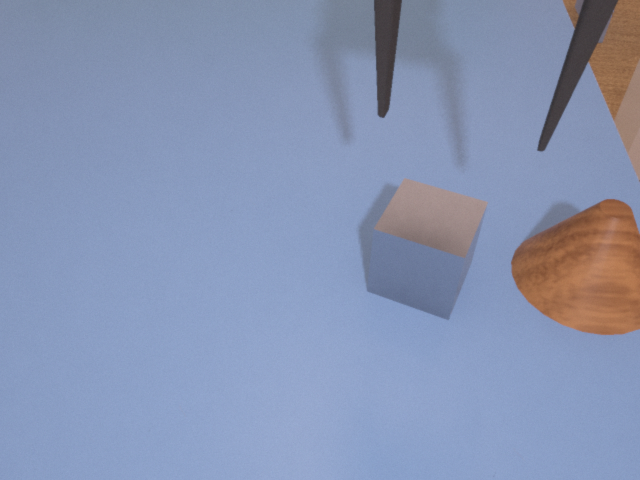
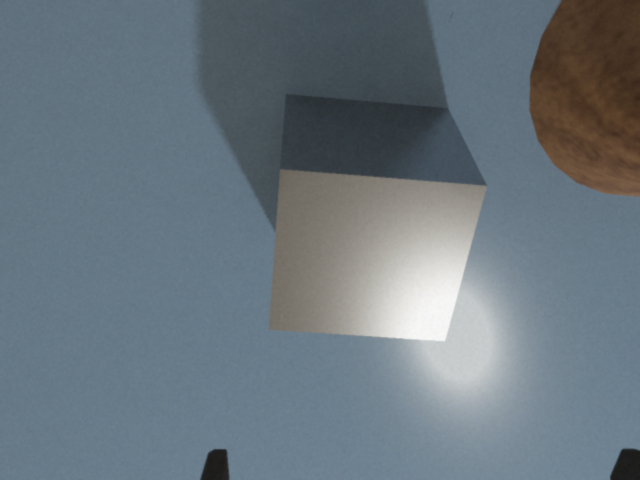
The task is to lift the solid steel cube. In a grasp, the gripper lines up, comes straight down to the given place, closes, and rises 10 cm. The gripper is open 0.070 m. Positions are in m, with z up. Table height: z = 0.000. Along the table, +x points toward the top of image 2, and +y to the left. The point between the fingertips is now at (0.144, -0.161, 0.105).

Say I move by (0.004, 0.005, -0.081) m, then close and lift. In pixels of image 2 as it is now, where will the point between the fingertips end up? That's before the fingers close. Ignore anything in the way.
(362, 214)

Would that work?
Yes.
